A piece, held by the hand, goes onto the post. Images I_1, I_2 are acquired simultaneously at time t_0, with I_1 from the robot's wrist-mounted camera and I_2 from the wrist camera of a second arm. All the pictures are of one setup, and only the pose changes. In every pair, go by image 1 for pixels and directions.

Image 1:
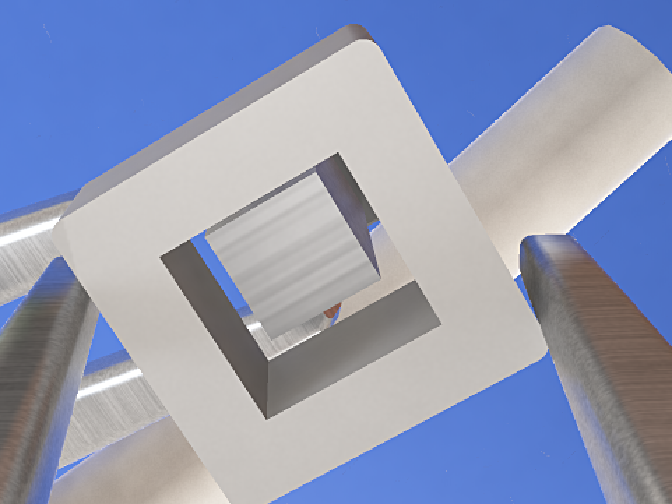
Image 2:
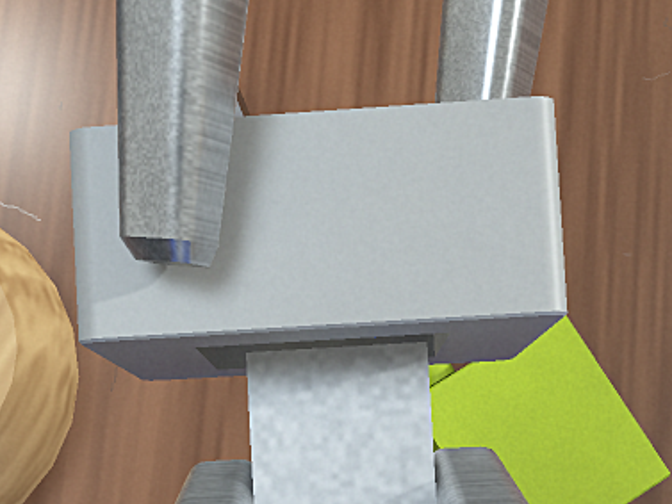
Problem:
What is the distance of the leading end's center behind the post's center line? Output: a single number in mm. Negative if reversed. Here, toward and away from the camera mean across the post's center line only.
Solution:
-2.0

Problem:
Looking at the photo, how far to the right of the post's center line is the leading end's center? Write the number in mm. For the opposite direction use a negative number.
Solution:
0.9

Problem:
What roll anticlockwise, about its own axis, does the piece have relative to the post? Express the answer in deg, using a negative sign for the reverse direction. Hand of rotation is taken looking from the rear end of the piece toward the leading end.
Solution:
0

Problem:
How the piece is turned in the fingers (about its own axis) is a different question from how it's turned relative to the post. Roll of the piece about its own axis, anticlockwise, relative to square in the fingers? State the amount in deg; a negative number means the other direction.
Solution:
28

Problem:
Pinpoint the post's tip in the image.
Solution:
[293, 258]

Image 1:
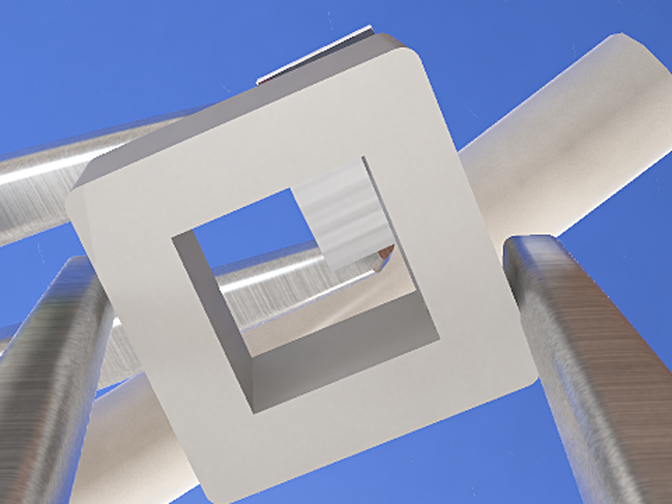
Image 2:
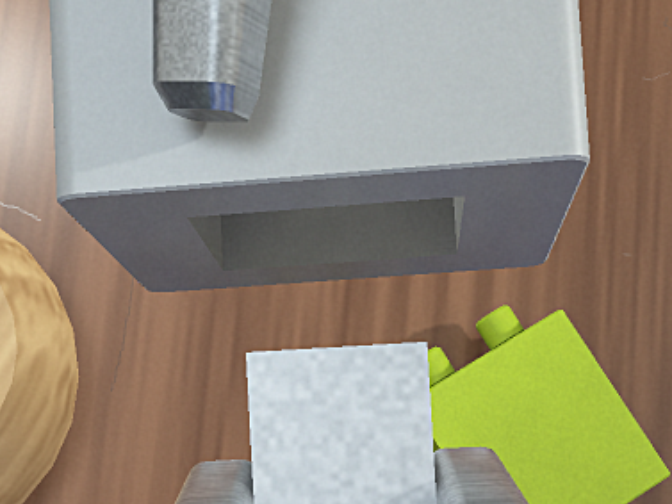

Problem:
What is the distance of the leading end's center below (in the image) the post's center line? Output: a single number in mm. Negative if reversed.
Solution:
4.7

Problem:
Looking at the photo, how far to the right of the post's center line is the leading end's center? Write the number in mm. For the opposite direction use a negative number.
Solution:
-8.9

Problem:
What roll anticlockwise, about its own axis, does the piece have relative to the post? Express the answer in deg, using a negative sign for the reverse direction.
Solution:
-3

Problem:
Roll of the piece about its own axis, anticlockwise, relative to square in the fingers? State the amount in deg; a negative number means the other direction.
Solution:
20

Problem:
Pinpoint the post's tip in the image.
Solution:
[361, 194]

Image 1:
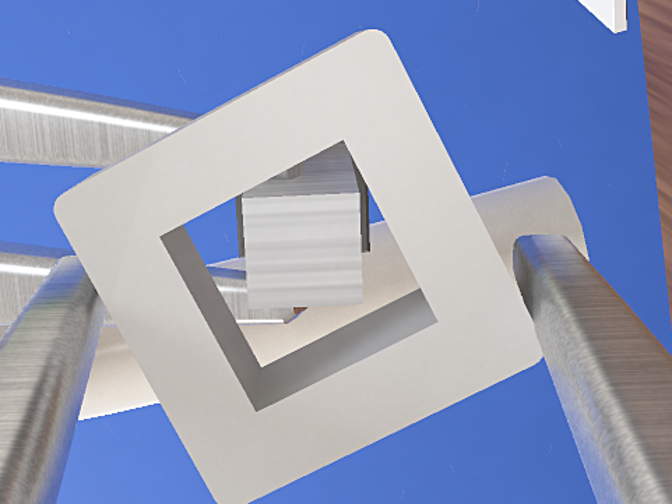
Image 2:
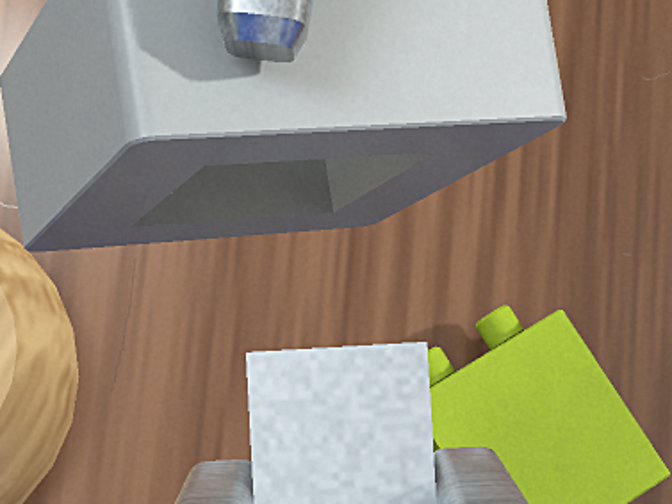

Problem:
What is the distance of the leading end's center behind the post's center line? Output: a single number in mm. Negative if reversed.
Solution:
-5.3

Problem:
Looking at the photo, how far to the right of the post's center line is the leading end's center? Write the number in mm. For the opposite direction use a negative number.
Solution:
-0.6

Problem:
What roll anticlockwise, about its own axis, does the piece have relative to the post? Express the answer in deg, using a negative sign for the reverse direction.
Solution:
25

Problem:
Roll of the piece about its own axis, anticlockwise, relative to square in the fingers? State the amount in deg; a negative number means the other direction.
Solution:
25

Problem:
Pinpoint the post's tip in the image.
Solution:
[303, 252]
